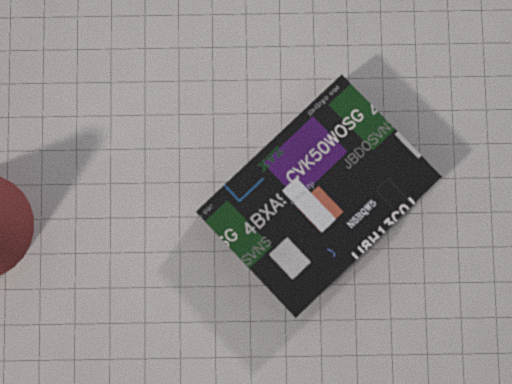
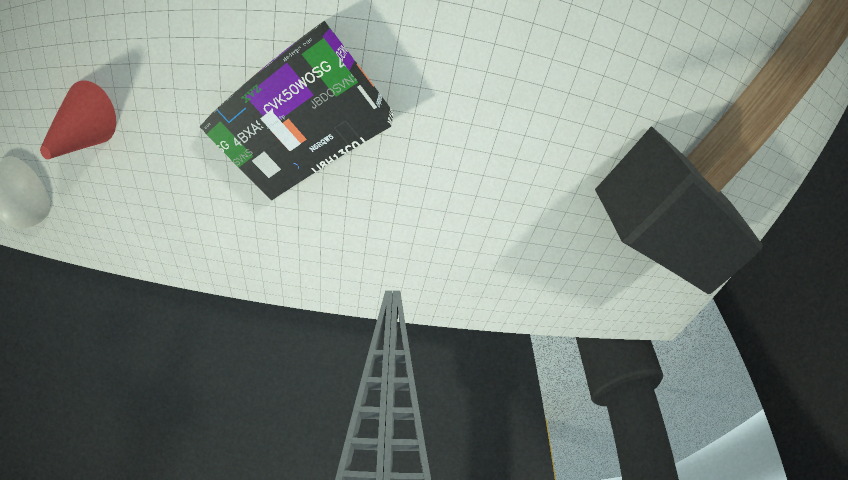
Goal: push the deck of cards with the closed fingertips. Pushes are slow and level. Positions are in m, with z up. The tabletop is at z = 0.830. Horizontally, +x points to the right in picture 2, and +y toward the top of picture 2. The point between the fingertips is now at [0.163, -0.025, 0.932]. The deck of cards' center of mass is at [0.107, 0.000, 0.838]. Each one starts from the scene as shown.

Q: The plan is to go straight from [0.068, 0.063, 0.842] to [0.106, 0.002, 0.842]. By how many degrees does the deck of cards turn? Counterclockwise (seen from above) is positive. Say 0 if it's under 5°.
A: 0

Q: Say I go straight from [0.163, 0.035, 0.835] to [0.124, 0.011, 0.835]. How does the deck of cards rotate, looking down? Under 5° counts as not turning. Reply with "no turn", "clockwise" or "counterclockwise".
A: no turn

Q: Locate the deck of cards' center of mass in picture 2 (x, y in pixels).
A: [293, 117]

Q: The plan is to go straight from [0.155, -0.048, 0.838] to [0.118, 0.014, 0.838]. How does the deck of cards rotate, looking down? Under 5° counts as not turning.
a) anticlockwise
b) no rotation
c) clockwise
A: a

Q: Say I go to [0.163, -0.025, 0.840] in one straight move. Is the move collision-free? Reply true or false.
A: true

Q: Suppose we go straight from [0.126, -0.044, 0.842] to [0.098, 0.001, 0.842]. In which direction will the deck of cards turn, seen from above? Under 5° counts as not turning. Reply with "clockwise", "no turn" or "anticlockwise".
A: clockwise
